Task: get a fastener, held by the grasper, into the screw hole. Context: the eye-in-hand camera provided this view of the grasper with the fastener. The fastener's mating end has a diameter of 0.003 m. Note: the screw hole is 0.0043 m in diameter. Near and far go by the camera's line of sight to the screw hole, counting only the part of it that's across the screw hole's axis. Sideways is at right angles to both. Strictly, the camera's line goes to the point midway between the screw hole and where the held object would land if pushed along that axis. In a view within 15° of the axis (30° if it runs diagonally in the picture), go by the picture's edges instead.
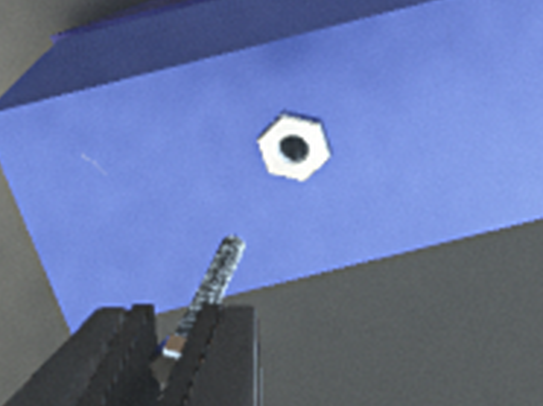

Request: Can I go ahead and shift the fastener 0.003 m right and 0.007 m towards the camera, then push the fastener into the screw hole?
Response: Not yet. That move goes the wrong way. Tilt the fastener's rear end 3° right and 10° towards the camera, pivoting on its tip. Shift the fastener 0.003 m right and 0.007 m away from the camera. Then guide it straight in.
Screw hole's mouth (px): (293, 149)
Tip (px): (233, 244)
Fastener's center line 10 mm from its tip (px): (204, 303)
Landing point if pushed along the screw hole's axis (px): (291, 102)
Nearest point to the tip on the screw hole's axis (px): (236, 302)
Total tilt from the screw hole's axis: 10°
